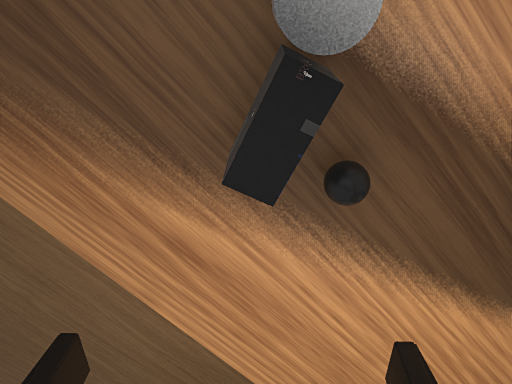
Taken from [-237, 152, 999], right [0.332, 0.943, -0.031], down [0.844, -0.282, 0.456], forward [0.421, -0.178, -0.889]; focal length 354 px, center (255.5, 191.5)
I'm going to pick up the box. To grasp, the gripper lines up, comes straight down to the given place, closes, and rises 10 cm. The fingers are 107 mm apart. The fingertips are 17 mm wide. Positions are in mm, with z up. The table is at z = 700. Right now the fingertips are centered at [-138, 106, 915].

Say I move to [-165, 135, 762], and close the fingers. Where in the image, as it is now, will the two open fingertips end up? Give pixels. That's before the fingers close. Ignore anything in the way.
[201, 129] and [356, 130]

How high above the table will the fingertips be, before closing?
62 mm

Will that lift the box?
Yes
